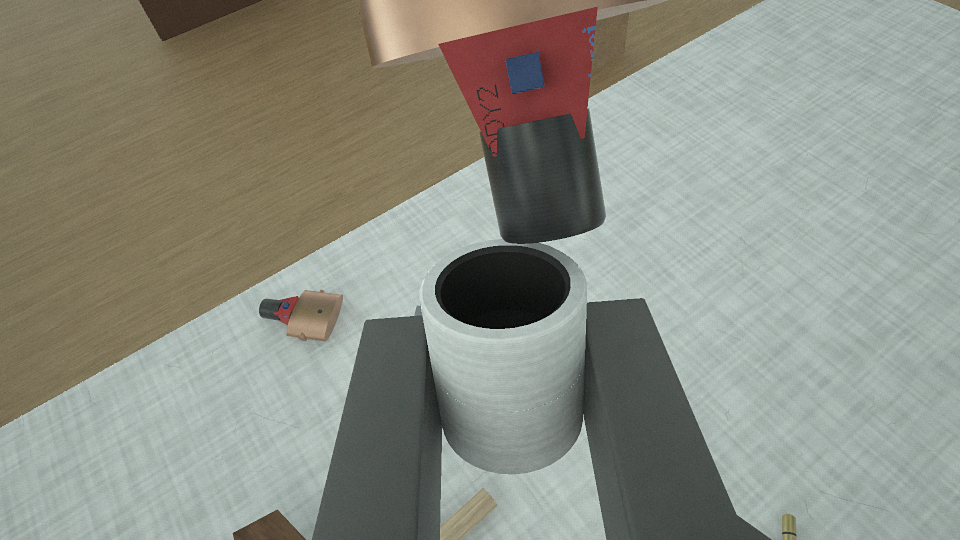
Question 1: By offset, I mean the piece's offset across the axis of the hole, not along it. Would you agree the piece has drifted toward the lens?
No
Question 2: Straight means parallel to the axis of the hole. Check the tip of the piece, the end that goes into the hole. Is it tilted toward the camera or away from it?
Toward the camera
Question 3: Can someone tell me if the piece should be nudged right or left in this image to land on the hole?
It should be nudged left.
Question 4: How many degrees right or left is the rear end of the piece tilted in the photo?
8° left.
